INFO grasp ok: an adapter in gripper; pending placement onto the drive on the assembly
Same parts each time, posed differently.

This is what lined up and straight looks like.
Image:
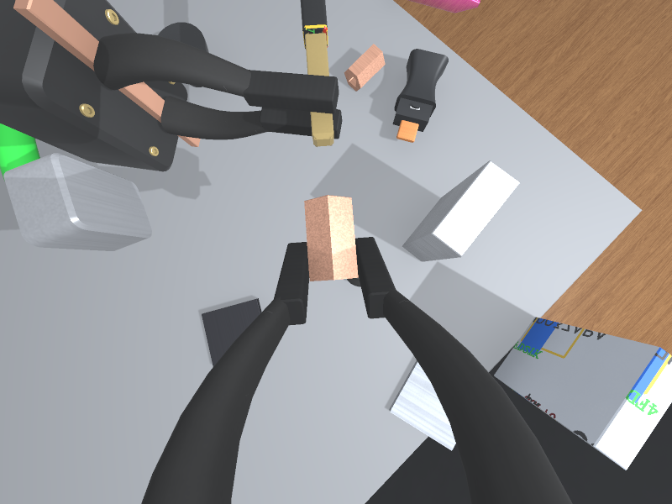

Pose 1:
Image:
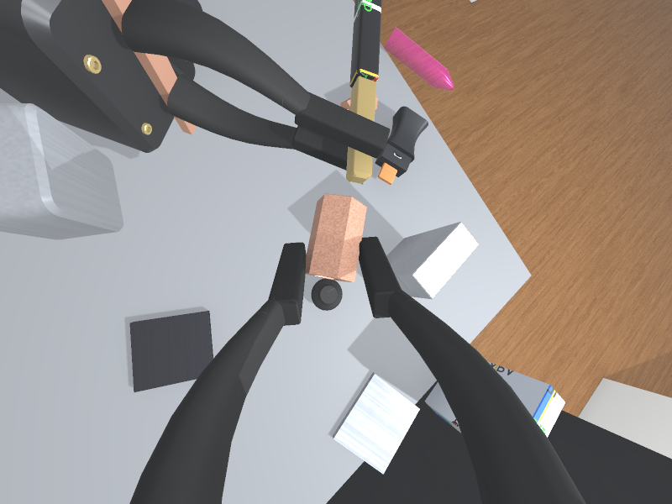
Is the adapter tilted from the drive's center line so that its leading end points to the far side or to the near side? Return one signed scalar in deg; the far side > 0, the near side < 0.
2
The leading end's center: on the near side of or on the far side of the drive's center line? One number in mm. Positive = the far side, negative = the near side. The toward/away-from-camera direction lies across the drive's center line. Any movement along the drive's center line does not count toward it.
-3.2
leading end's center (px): [341, 203]
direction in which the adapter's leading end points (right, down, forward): [0.18, -0.97, 0.16]

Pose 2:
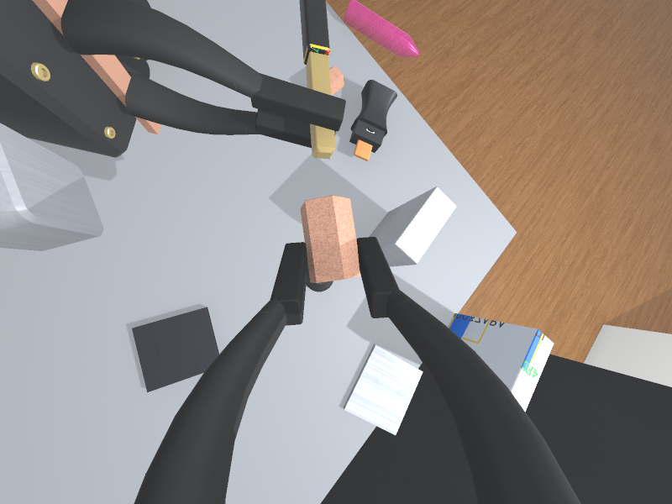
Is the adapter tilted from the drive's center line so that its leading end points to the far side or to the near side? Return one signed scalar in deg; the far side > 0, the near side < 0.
-1
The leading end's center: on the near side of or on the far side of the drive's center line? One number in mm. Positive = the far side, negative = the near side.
-8.0
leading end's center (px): [324, 203]
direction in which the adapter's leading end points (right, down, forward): [-0.14, -0.99, 0.06]

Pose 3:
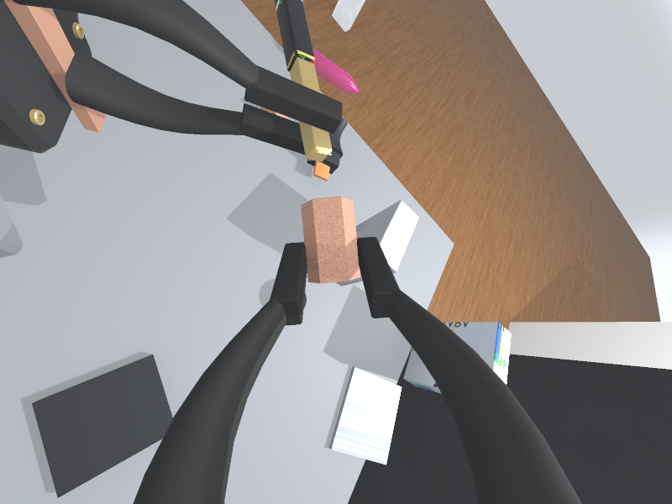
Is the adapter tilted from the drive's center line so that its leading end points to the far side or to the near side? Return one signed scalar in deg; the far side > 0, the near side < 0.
-9
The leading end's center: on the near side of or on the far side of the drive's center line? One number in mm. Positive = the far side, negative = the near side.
-2.3
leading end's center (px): [327, 202]
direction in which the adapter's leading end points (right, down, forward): [-0.09, -1.00, 0.01]
